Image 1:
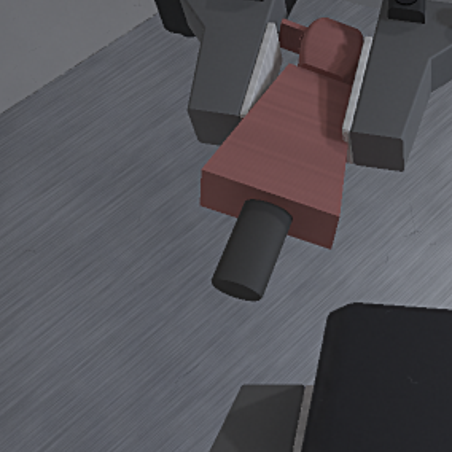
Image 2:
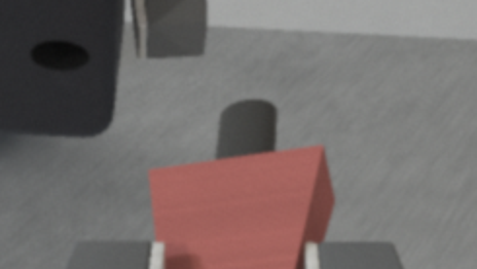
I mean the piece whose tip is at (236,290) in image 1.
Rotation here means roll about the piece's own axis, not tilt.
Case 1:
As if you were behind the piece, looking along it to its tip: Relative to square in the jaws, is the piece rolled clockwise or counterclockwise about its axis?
Counterclockwise
